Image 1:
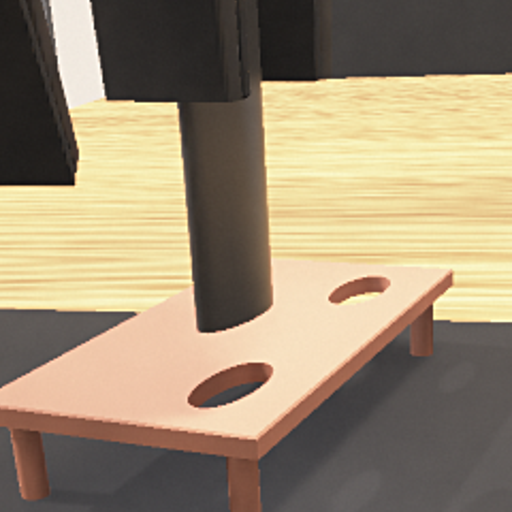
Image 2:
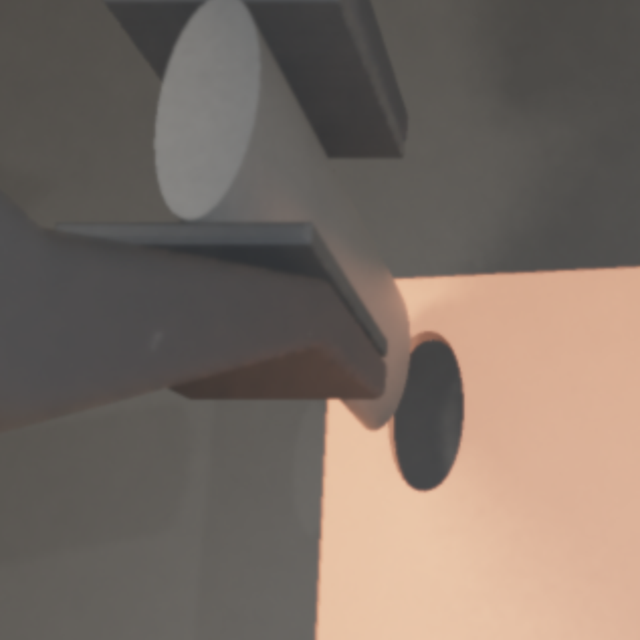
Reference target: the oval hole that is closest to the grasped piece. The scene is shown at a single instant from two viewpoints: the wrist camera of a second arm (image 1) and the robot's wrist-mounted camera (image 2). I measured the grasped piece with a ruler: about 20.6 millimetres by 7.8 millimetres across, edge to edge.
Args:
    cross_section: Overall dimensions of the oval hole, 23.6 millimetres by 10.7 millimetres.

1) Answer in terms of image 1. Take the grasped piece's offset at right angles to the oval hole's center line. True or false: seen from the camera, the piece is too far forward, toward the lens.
True
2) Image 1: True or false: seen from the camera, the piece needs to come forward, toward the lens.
False
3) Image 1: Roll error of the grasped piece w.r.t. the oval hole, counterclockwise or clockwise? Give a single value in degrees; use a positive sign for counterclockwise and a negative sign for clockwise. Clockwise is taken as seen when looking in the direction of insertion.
-3
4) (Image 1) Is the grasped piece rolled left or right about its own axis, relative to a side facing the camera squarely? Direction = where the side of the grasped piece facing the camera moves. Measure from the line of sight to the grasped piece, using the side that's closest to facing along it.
left
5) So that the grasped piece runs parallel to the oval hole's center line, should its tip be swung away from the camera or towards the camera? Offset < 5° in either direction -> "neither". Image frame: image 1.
neither
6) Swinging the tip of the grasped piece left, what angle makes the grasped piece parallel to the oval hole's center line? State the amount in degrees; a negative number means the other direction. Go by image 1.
0
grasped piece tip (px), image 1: (236, 314)
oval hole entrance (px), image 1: (231, 384)
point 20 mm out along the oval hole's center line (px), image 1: (223, 264)
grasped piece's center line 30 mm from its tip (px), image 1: (222, 113)
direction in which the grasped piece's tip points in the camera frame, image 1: [0.04, 0.89, 0.45]
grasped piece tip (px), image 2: (379, 354)
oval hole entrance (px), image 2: (426, 409)
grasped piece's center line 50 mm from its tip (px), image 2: (253, 169)
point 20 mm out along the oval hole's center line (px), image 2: (396, 363)
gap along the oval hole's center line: 1.3 cm
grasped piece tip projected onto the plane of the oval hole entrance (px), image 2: (400, 385)
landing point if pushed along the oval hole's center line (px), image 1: (241, 393)
